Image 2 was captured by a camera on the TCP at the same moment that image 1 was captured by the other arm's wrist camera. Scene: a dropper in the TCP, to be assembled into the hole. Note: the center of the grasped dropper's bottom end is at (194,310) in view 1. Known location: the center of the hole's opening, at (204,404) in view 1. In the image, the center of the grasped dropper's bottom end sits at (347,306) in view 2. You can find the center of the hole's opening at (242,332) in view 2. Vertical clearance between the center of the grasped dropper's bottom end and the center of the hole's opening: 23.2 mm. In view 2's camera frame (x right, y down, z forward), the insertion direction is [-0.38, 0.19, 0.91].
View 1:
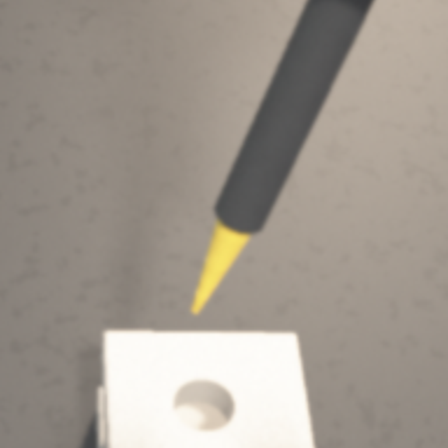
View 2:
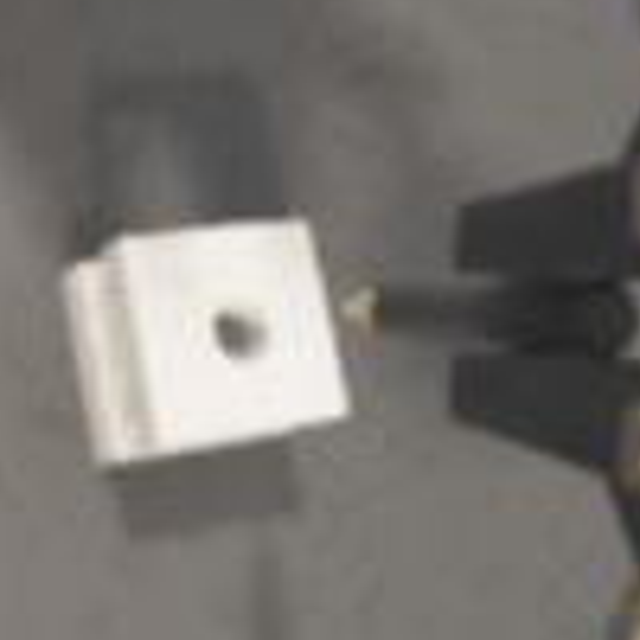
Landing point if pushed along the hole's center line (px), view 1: (178,397)
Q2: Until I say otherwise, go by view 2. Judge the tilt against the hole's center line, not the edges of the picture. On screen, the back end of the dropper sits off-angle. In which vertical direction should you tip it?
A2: Up
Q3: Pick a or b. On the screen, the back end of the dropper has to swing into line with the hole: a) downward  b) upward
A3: b
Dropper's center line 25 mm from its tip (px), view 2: (415,310)
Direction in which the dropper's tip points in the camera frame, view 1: [-0.32, 0.71, 0.62]
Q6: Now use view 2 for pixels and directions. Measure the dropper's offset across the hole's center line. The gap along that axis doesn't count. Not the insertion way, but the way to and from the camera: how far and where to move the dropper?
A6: 4 mm closer to the camera
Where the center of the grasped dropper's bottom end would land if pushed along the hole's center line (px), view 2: (267,338)
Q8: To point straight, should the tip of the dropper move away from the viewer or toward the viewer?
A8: toward
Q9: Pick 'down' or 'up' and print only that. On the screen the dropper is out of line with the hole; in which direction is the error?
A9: down
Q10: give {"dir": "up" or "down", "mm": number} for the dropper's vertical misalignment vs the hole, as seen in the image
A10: {"dir": "down", "mm": 2}
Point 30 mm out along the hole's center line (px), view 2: (346,289)
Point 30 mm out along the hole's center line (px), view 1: (230,289)
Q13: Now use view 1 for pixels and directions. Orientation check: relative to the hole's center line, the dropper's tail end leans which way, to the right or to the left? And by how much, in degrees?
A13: Right, 11.2°
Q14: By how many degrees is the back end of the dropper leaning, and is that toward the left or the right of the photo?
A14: 11.2°, toward the right.
